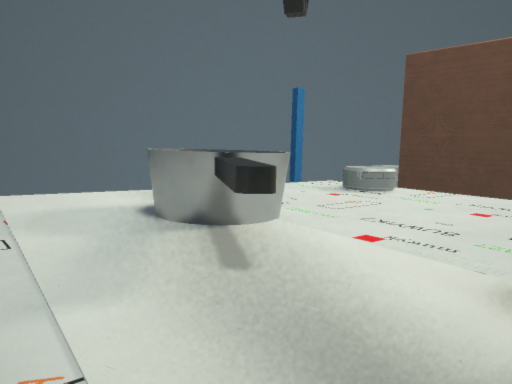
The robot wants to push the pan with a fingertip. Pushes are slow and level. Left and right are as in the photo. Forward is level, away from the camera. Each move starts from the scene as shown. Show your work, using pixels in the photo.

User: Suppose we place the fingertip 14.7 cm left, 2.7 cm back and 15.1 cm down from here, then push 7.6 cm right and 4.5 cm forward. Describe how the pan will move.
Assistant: Center of mass: [219, 190]
Path: [118, 185] to [213, 182]
Looking along the push, its line passes 0.8 cm left of the center of mass.
Pushing on the left turns it clockwise.
Answer: It slides, and turns clockwise by about 20° (seen from above).

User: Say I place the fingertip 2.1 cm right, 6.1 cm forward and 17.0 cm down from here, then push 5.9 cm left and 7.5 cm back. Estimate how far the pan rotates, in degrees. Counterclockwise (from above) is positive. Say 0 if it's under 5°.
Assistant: Center of mass: [219, 190]
Path: [303, 198] to [246, 207]
Looking along the push, its line passes 3.7 cm left of the center of mass.
Pushing on the left turns it clockwise.
Answer: -45
